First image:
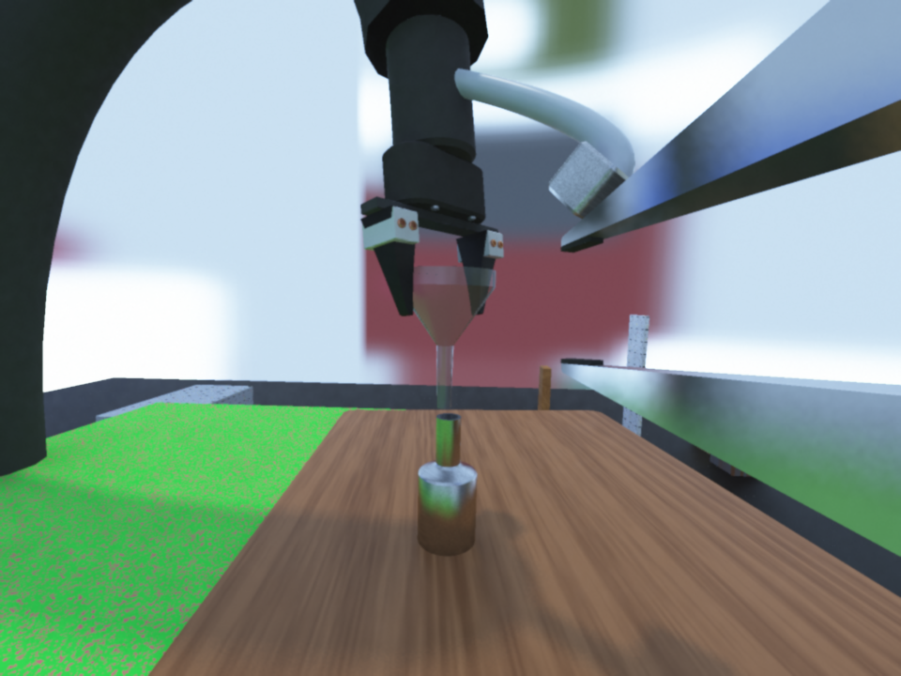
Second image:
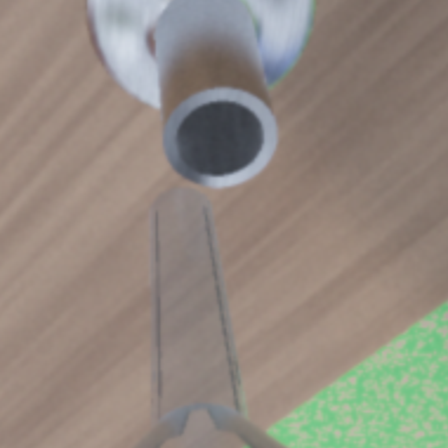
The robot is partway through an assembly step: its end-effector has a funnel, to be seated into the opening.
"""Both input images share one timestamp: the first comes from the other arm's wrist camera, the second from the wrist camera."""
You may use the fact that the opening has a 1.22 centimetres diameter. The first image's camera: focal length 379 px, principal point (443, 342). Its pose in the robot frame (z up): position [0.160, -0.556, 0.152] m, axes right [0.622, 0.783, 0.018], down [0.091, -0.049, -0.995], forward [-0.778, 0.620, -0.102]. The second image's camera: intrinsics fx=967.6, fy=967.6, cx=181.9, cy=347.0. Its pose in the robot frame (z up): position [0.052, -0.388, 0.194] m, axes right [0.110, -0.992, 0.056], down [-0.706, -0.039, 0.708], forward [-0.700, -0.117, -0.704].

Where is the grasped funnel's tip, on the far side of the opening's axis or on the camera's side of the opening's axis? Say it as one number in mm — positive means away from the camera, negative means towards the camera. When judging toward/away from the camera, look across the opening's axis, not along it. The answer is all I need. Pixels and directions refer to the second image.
+9

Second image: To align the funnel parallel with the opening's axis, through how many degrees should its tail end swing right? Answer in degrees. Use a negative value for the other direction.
0

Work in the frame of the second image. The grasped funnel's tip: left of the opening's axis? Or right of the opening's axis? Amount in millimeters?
left, 7 mm

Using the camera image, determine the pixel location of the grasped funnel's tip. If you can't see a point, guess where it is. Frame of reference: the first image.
(443, 407)

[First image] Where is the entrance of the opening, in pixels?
(448, 416)

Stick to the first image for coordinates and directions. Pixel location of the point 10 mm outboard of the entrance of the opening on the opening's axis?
(449, 401)

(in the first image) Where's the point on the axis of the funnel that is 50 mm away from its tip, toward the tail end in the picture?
(445, 331)

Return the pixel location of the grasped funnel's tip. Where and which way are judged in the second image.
(180, 212)

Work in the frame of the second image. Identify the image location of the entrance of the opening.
(220, 139)

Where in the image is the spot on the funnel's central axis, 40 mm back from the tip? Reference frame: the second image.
(200, 428)

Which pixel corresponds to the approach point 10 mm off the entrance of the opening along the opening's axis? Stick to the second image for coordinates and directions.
(226, 182)

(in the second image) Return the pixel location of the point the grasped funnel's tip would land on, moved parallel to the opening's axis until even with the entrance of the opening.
(179, 200)

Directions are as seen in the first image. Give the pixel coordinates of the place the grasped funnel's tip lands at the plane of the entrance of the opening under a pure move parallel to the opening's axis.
(443, 411)

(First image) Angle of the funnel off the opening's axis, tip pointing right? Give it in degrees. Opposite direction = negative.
0

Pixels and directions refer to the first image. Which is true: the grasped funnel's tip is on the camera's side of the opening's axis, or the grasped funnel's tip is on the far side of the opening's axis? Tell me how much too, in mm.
far side, 11 mm

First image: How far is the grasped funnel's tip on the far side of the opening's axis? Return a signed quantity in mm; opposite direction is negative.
+11
